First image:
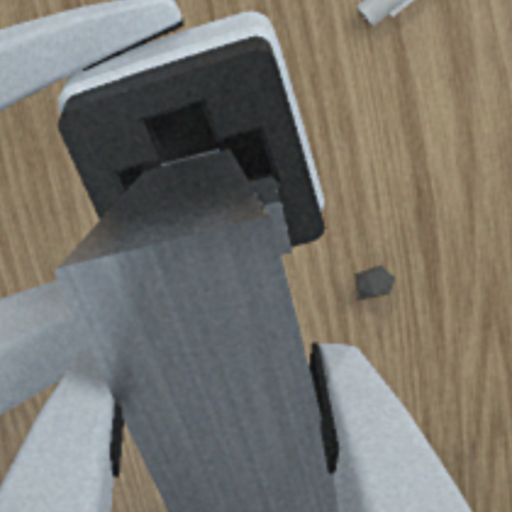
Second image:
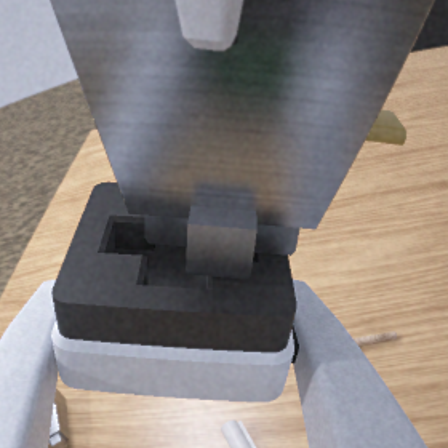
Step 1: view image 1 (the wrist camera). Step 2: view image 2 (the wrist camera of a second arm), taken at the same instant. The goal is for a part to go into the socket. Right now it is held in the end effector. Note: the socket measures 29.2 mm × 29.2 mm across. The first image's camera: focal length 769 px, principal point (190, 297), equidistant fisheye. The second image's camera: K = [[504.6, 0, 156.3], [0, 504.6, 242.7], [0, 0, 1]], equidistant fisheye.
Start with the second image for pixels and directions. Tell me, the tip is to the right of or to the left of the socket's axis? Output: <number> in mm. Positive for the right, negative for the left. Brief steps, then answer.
Tip at (221, 233), socket at (179, 237)
Gap along the axis ≈ 1.4 mm
Pushed straight in, it lands at (220, 239)
Its miss has a component of 40.9 px to the right
Scale that way ≈ 4.95 px/mm
Offset = 40.9 / 4.95 = 8.3 mm
Answer: 8.3
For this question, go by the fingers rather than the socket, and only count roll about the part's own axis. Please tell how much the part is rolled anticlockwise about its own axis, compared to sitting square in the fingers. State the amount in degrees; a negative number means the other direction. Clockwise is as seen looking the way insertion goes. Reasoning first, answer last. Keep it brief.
Across its tip, its midline runs from (153, 228) to (288, 239)
Square in the fingers, that would run from (158, 218) to (287, 250)
So it's rolled about 15° anticlockwise
Answer: 15
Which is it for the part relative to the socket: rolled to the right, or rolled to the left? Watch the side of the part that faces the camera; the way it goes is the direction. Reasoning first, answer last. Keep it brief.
Across its tip, its midline runs from (153, 228) to (288, 239)
Matched to the socket, that would run from (152, 229) to (288, 237)
So it's rolled about 3° to the left
Answer: left
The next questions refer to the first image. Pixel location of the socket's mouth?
(196, 178)
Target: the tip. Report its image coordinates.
(209, 216)
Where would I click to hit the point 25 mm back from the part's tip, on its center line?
(213, 287)
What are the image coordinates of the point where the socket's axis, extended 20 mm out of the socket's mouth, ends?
(198, 230)
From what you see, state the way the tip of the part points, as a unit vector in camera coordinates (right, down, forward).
[-0.01, -0.58, 0.81]
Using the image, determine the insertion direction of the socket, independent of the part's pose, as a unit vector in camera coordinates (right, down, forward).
[-0.01, -0.58, 0.81]
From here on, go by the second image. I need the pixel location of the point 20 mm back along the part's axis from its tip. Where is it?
(228, 141)
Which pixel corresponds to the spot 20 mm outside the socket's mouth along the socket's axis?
(182, 146)
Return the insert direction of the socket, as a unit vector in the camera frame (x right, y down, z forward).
[0.00, 0.81, 0.58]
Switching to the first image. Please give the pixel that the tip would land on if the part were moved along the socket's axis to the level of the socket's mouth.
(209, 212)
